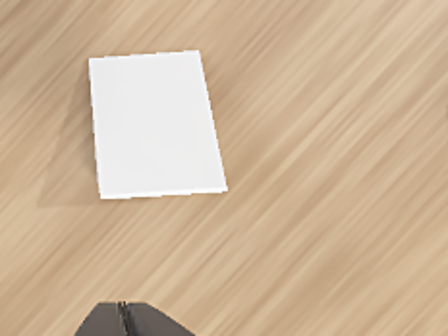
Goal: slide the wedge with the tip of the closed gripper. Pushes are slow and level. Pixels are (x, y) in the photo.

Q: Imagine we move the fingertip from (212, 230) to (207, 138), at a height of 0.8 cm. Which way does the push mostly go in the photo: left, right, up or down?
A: up

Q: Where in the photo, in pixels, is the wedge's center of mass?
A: (152, 137)

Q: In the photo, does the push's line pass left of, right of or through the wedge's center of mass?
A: Right of it

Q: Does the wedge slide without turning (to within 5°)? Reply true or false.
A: false
